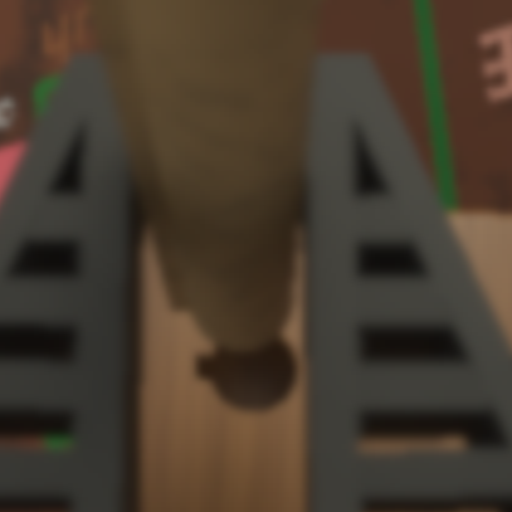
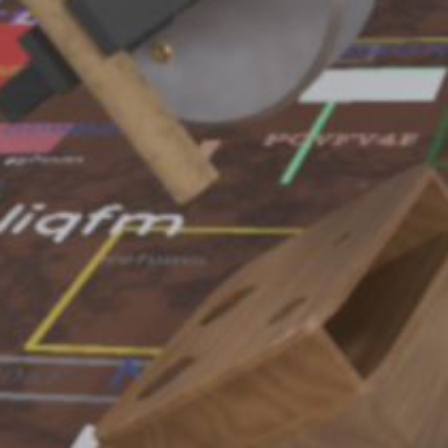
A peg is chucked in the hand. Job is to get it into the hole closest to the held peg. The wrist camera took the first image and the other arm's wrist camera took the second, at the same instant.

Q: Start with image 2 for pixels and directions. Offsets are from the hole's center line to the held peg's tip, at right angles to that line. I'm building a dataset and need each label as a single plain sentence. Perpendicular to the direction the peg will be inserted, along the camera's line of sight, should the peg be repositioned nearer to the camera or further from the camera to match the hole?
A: It should be repositioned further from the camera.
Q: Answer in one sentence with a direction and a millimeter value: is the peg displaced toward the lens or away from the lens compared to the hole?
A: It is displaced 1.0 mm toward the lens.
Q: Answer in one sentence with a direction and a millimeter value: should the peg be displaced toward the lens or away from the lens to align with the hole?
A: It should be displaced 1.0 mm away from the lens.
